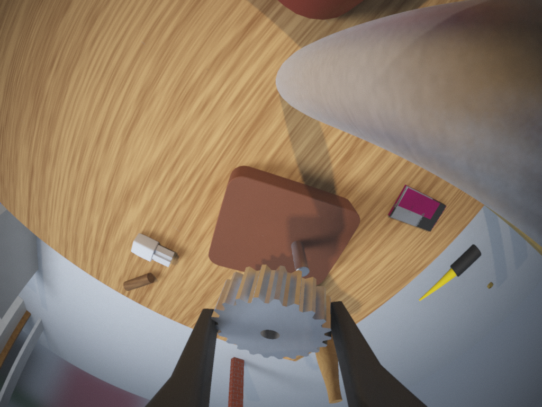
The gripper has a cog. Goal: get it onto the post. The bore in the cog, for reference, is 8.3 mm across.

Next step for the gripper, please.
Swing the cog's tail end 10.9° right, pivoting on its leading end. Shift the cog 16.0 mm right and 9.9 mm farther from the camera. Then slide it straight on.
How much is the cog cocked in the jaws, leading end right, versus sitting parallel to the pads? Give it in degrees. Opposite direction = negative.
10.9
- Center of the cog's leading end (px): [275, 303]
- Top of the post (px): [302, 272]
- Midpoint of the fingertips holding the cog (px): [272, 314]
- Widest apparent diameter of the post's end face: 12 px
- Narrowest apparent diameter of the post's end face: 8 px
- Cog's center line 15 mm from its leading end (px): [270, 330]
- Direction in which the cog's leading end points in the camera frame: [0.15, -0.48, 0.86]
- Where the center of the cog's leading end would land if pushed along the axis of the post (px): [273, 264]
